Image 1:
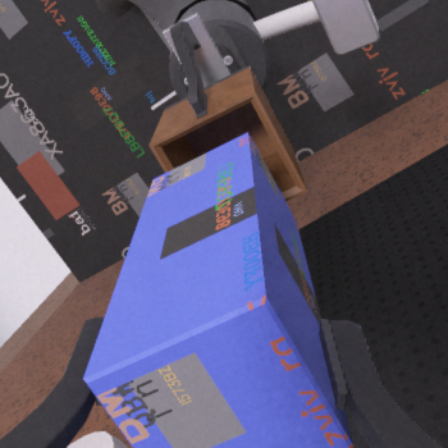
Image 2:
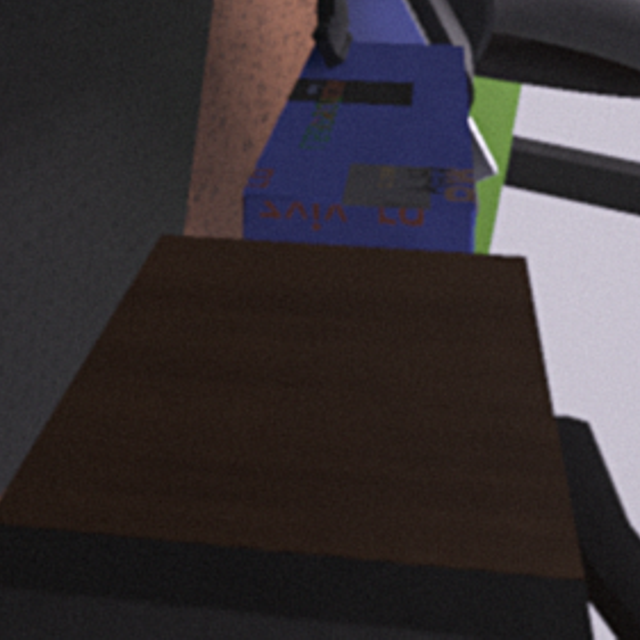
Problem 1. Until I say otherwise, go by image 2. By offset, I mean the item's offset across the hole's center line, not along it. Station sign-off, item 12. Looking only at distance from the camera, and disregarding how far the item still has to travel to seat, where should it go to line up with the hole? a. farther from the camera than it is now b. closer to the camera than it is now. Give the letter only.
b
